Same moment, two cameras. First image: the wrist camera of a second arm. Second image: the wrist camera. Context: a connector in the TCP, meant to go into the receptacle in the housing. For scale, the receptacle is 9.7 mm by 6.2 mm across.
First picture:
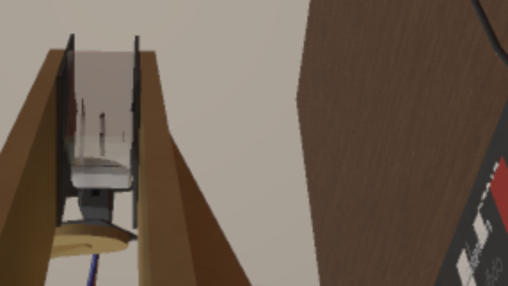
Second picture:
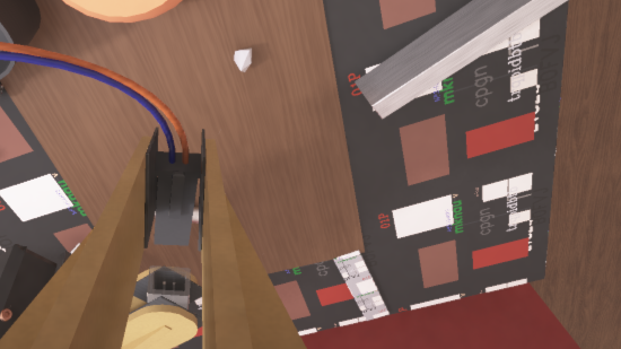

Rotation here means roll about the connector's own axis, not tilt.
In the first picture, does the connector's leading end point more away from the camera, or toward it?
toward
